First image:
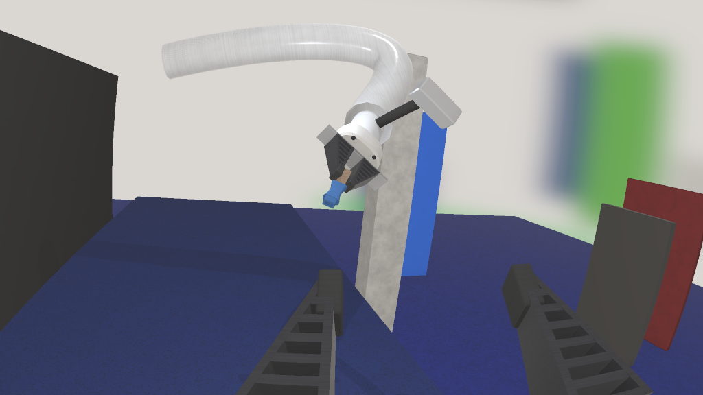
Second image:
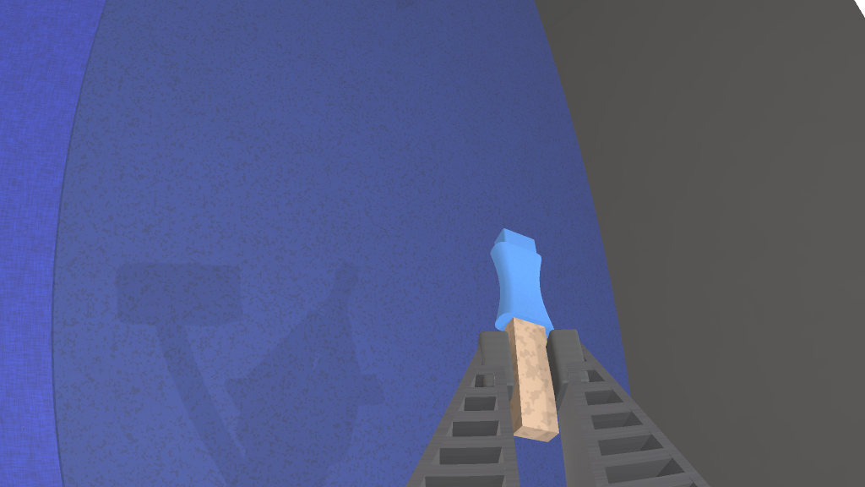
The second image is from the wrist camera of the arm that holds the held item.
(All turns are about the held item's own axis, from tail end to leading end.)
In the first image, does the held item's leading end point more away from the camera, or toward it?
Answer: toward

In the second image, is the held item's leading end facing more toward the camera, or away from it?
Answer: away

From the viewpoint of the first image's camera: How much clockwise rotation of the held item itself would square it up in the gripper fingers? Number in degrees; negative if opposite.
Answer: +23

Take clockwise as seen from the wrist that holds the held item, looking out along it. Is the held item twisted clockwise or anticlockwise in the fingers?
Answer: clockwise

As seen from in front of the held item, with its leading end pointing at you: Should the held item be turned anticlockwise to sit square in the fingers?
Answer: no
